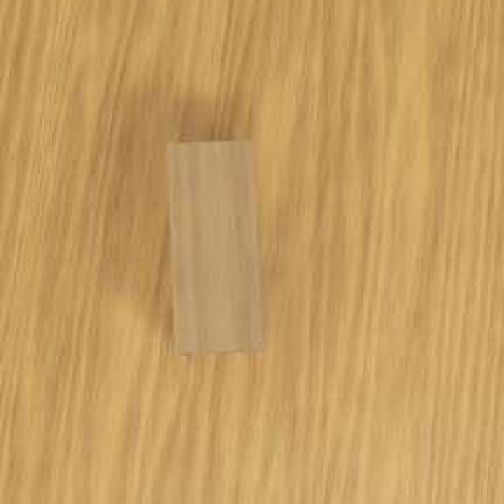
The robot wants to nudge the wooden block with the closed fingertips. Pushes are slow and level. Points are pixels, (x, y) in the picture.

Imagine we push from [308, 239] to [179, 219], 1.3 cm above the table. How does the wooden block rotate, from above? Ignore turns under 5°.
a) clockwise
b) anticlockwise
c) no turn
b
